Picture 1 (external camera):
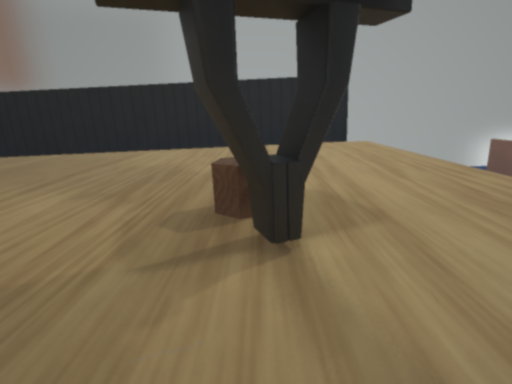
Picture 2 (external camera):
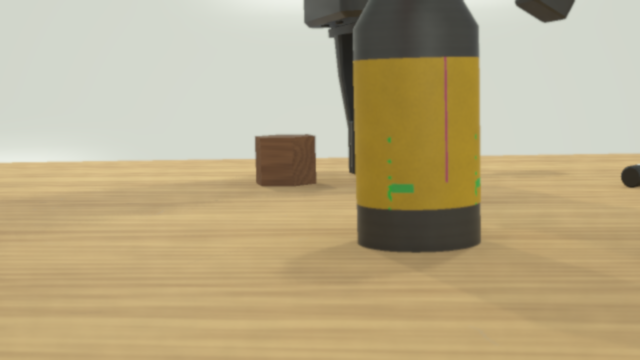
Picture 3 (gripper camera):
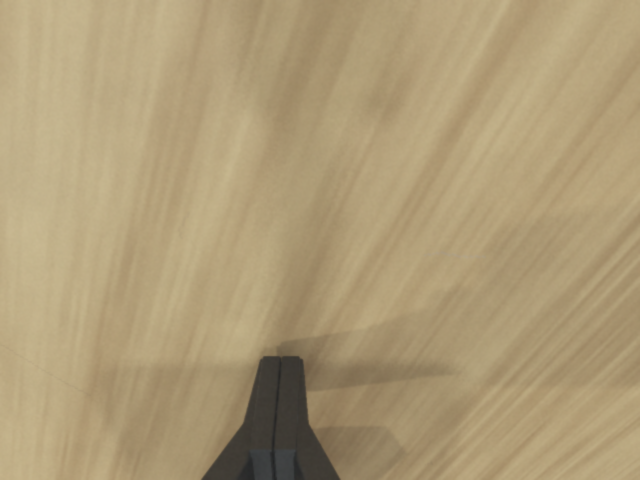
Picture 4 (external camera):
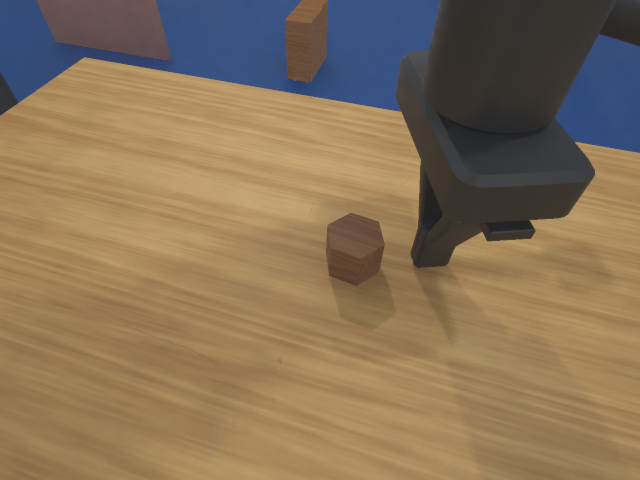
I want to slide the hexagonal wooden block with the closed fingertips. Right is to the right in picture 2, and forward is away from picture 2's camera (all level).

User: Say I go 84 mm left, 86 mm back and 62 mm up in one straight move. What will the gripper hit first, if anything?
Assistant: Nothing
